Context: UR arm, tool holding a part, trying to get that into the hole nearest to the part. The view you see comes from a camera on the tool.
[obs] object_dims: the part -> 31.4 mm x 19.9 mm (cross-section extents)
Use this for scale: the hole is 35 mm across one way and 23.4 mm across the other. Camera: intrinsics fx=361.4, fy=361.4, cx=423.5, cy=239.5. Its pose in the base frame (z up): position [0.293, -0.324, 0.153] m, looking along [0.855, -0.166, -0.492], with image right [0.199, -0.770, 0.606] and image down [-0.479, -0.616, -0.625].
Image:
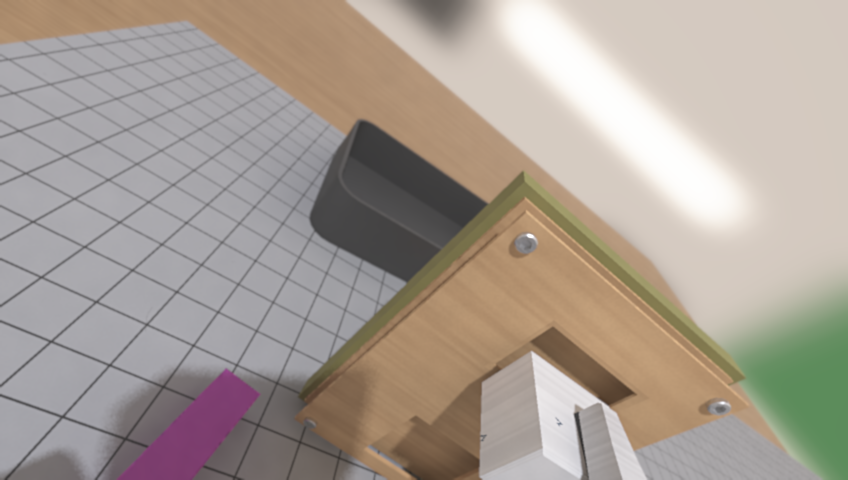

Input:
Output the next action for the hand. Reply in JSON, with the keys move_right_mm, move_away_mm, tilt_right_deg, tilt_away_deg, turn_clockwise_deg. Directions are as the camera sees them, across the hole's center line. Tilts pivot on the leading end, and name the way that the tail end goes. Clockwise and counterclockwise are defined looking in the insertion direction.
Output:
{"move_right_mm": 6.0, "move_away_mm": -1.0, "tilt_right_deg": -2, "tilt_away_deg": -2, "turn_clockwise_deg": 0}
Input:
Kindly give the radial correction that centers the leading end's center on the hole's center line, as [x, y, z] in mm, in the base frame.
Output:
[0.0, -2.8, 5.4]
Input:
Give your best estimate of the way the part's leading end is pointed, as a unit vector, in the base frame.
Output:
[1.00, 0.05, 0.00]
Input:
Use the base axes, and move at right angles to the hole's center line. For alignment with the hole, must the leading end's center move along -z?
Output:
no
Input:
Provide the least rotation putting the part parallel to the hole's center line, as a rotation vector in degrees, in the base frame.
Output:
[0, 0, -3]
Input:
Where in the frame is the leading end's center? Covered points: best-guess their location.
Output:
(544, 392)
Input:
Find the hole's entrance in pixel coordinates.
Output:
(564, 381)
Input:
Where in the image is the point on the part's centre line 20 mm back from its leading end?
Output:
(553, 460)
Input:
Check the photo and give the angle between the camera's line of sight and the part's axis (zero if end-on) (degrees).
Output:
53°
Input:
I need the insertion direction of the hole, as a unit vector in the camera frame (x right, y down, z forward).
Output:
[0.20, -0.48, 0.85]
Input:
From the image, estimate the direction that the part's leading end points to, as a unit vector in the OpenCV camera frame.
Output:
[0.16, -0.51, 0.84]
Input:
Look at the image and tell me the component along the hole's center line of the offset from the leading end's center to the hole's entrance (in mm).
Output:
2.9 mm
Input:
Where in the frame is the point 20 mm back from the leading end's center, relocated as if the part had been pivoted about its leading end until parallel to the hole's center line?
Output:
(551, 458)
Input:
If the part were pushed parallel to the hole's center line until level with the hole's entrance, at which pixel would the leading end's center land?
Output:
(543, 384)
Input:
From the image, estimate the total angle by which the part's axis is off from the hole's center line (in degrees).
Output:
3°
